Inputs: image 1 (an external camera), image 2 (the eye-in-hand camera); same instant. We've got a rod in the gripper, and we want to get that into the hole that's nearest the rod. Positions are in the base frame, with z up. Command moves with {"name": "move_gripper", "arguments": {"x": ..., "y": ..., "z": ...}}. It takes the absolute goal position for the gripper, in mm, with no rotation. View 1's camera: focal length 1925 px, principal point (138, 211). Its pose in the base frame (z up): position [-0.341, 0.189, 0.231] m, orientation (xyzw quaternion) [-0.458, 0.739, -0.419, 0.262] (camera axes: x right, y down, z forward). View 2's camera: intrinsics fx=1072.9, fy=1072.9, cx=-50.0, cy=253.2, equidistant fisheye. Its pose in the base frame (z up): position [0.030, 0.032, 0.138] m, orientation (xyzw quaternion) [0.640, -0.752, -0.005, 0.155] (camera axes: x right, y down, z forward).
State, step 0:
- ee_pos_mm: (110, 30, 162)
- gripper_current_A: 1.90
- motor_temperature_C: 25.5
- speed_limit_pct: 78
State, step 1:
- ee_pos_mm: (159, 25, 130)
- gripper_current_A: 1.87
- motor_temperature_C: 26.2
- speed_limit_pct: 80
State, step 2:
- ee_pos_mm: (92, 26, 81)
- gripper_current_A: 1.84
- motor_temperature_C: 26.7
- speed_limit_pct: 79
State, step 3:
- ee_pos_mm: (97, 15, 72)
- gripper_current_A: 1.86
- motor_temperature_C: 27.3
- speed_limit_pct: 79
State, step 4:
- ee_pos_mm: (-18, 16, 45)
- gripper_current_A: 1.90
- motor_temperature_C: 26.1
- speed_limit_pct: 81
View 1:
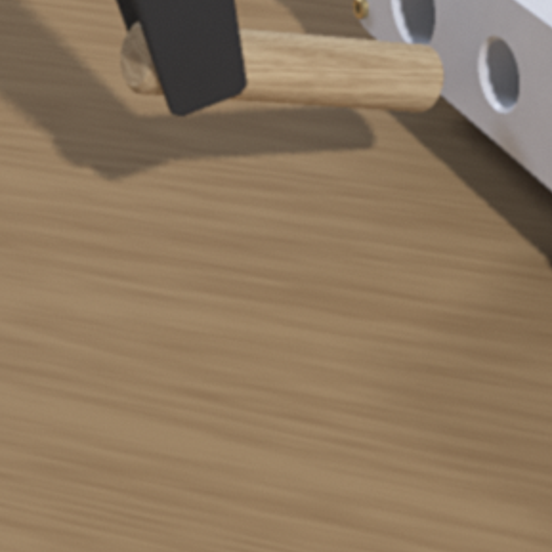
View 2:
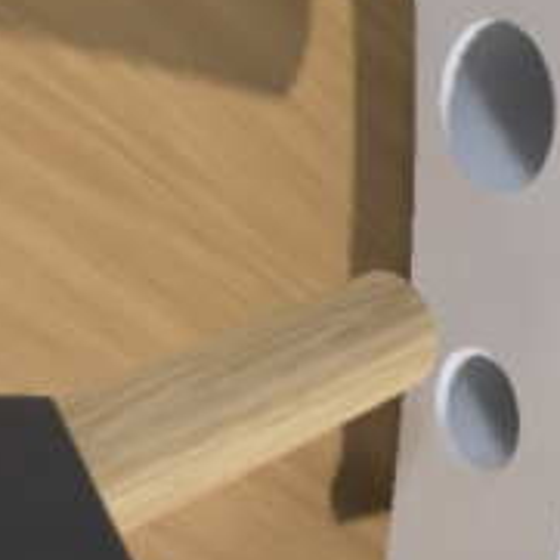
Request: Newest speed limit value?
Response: 81%

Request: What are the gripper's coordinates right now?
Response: (-18, 16, 45)

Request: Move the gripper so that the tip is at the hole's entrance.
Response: {"name": "move_gripper", "arguments": {"x": -31, "y": 6, "z": 50}}

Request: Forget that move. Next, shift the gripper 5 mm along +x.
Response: {"name": "move_gripper", "arguments": {"x": -13, "y": 16, "z": 45}}
